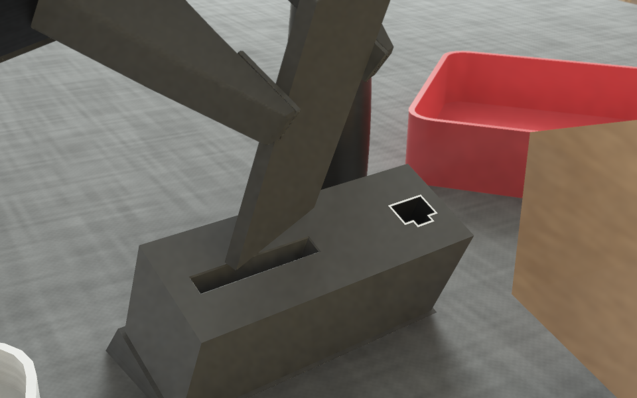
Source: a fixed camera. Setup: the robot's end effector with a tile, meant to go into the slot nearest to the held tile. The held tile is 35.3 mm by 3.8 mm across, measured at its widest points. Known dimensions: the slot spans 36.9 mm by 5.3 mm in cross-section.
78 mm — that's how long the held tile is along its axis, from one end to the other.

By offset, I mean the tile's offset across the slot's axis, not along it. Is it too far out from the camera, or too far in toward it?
Too far out from the camera, 9 mm.
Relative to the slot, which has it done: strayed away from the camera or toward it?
away
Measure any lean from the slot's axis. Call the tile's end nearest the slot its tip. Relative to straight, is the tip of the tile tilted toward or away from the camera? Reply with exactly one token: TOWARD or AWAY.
TOWARD
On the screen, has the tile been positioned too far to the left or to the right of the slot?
It has been positioned too far to the right.
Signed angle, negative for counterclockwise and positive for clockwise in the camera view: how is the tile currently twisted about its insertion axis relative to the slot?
-20°
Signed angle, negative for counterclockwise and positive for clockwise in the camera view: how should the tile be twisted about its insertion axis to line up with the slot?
20°
